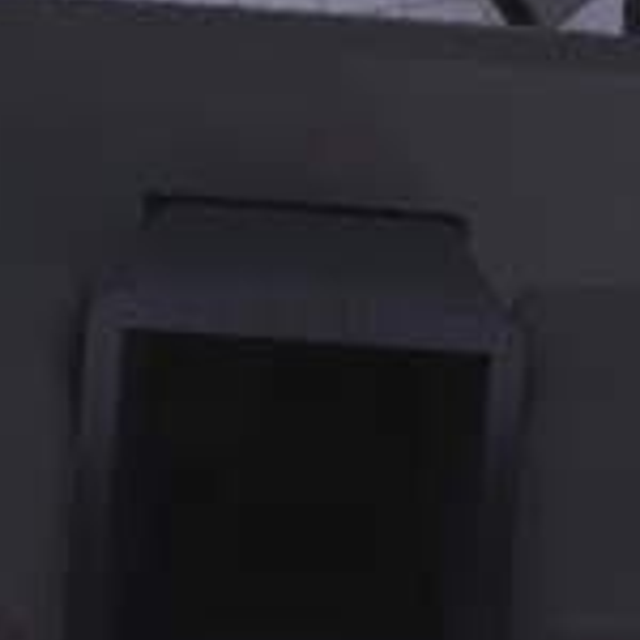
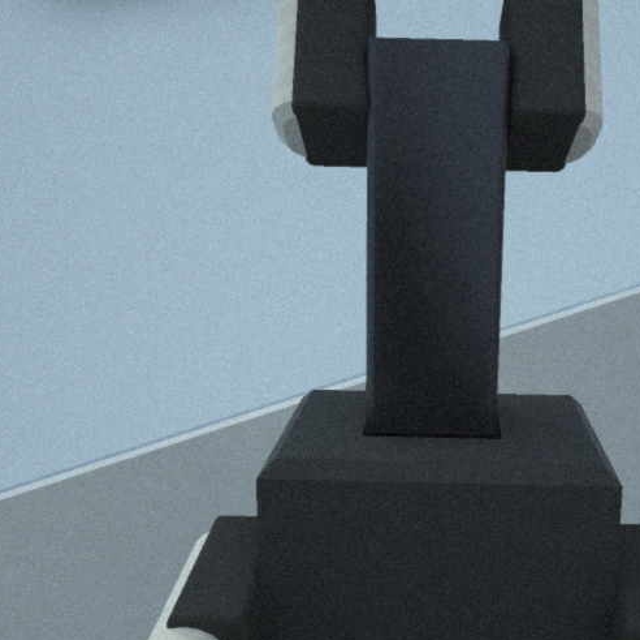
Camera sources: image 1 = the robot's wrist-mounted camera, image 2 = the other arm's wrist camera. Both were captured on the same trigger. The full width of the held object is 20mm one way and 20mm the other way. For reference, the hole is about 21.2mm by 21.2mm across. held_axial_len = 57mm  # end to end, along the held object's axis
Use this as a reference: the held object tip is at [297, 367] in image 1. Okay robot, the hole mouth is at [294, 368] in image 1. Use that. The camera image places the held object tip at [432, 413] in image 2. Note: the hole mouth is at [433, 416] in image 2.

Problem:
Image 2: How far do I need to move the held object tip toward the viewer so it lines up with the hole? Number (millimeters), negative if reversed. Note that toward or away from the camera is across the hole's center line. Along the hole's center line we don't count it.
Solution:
-0.2
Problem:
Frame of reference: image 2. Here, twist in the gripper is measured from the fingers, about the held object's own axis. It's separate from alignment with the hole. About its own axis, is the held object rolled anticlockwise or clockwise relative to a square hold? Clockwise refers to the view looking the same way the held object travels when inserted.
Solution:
clockwise
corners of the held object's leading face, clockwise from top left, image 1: [155, 200], [461, 222], [440, 536], [130, 514]
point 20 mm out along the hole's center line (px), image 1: [292, 413]
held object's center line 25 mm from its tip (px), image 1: [295, 424]
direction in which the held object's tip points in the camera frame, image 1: [-0.02, 0.11, 0.99]
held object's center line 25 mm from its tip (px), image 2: [435, 260]
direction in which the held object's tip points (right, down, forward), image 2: [-0.02, 0.98, 0.21]
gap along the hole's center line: 0.5 mm
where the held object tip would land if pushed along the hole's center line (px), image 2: [431, 416]
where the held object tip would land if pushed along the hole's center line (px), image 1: [297, 366]
